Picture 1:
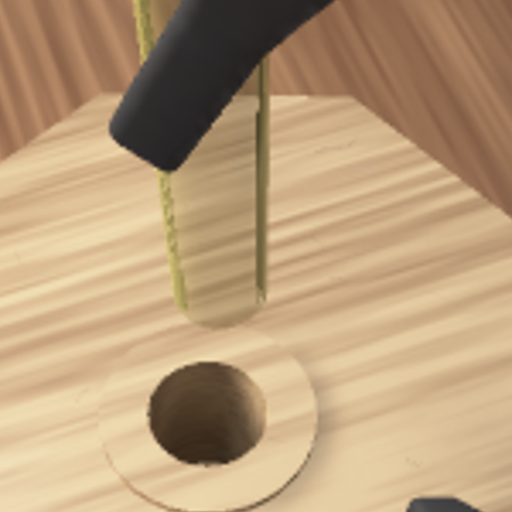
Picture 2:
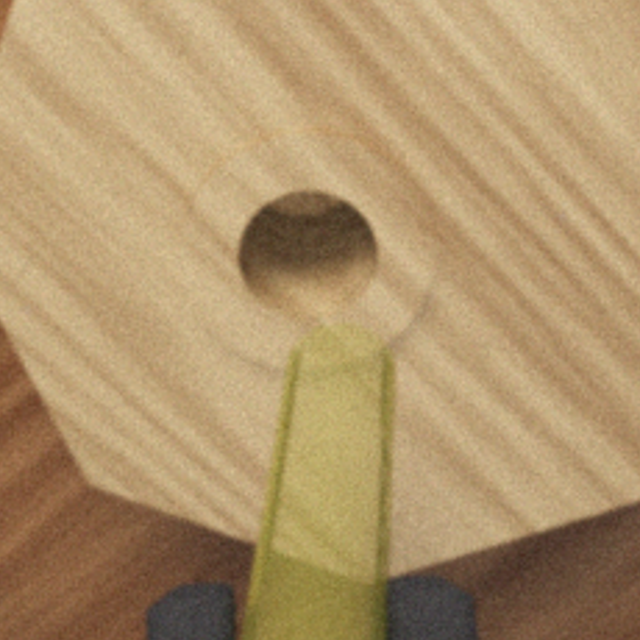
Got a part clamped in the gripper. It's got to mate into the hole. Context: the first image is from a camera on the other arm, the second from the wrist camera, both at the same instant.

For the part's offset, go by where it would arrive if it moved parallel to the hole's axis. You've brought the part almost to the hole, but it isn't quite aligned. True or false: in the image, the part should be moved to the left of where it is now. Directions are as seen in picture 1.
True

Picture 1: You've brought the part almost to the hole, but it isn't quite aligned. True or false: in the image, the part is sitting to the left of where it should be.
False

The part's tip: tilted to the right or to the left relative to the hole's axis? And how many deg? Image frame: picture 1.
2° right

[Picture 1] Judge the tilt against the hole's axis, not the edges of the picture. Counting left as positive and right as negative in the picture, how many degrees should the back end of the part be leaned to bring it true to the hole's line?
-2°

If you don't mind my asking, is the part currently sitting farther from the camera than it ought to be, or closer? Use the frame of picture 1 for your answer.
farther

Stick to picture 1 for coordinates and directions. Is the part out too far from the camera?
Yes

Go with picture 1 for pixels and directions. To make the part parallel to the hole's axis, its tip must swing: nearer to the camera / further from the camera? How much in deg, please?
5° nearer
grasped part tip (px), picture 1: (219, 286)
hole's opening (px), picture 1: (207, 413)
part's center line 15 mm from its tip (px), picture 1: (215, 213)
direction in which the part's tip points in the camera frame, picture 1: [0.07, 0.39, 0.92]
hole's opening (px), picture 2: (307, 256)
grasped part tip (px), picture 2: (341, 372)
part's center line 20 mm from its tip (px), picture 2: (330, 484)
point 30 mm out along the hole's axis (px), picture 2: (314, 390)
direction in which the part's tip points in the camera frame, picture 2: [0.07, -0.56, 0.83]
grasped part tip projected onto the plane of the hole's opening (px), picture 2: (332, 261)
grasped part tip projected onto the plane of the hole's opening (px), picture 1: (219, 397)

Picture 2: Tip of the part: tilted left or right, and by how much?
Right by 5°

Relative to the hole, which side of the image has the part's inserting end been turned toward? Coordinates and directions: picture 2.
Right
